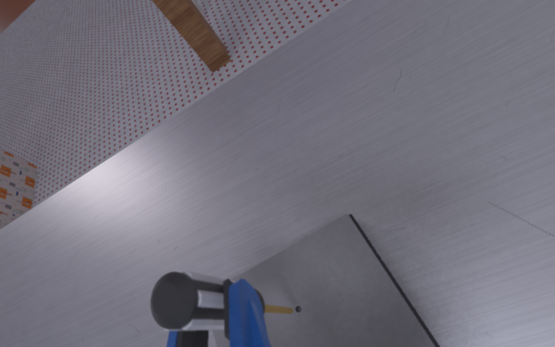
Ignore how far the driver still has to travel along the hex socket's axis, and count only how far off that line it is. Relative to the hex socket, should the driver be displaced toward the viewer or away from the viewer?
Away from the viewer
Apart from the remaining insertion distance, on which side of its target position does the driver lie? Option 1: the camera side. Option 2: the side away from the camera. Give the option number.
1
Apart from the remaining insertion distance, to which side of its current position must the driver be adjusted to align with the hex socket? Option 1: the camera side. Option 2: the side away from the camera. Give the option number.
2
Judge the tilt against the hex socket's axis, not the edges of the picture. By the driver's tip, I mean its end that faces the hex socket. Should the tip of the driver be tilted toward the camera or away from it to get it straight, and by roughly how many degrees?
Toward the camera, 4°
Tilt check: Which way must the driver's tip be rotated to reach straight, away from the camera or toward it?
The tip must be rotated 4° toward the camera.
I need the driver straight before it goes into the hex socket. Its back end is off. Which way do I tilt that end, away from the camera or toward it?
Away from the camera.
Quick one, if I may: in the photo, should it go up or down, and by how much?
Up, 2 mm
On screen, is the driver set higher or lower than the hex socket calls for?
lower
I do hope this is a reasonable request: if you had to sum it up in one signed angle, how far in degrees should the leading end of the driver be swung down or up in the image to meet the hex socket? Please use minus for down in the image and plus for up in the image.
-5°
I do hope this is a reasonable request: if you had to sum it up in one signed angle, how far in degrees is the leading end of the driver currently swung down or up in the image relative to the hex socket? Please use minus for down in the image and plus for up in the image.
+5°
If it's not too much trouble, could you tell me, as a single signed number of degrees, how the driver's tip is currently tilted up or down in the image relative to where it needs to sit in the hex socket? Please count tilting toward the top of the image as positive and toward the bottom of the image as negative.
+5°
